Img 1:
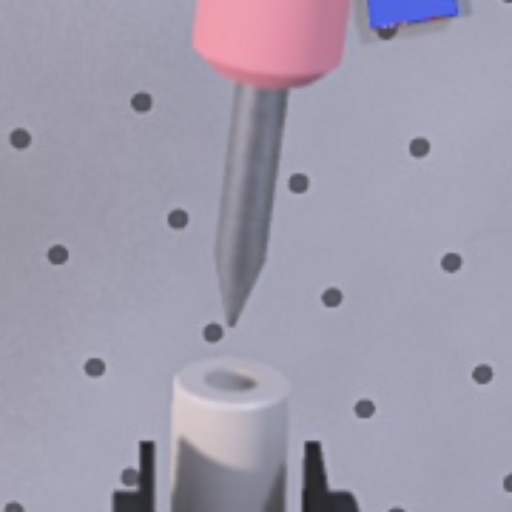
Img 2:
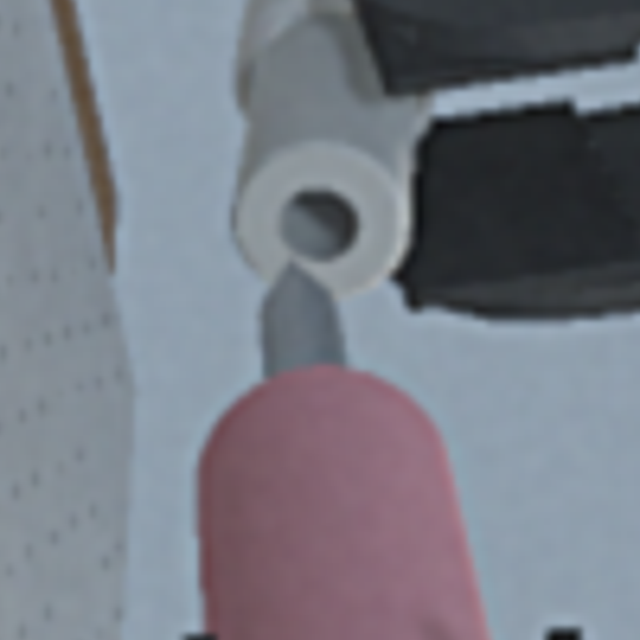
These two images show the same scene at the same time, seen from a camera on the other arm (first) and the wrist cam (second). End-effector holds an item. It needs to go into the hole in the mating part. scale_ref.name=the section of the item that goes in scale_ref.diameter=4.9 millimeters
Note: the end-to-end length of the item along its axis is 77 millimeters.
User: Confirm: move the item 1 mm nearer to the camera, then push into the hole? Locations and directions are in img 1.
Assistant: No. Swing the item's rear end 5 degrees to the left and 7 degrees further from the camera, pivoting on its tip. Then make that move, and push it straight in.
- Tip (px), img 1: (230, 325)
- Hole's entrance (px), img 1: (231, 379)
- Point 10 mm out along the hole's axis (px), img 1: (234, 279)
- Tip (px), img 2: (291, 266)
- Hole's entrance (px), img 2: (318, 224)
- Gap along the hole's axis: 5 mm
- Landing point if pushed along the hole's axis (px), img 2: (296, 227)
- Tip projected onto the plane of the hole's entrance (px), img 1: (229, 373)
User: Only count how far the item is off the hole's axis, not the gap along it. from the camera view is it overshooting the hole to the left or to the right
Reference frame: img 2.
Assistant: to the left
